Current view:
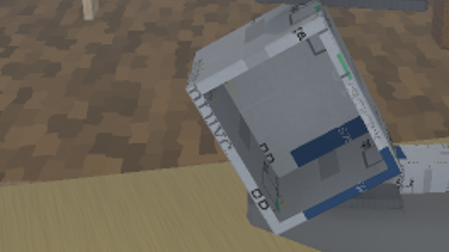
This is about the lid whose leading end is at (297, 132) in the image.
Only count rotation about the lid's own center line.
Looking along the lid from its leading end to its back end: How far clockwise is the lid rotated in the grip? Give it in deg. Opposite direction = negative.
-31
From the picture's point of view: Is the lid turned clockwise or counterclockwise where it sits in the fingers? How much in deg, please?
Counterclockwise, 31 degrees
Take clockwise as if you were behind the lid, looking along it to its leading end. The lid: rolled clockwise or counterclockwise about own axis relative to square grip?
Clockwise
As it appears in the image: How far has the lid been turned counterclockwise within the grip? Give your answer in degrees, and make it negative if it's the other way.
+31
